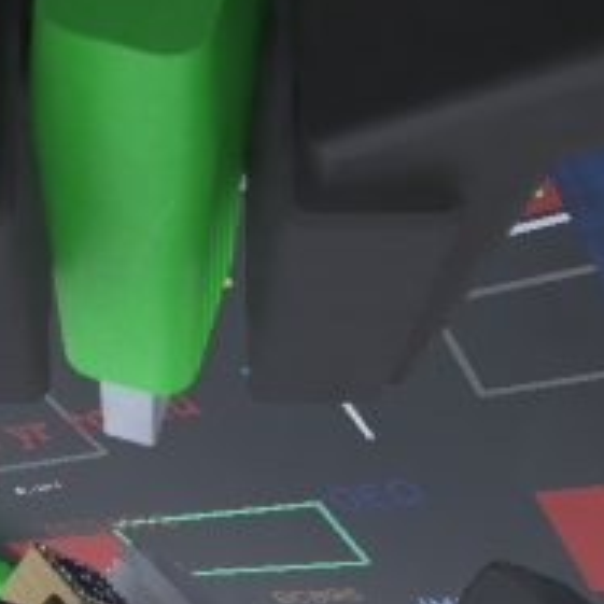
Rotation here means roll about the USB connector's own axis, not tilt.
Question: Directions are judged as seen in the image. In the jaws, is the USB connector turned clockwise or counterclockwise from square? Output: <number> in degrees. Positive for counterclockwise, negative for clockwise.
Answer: -16.5
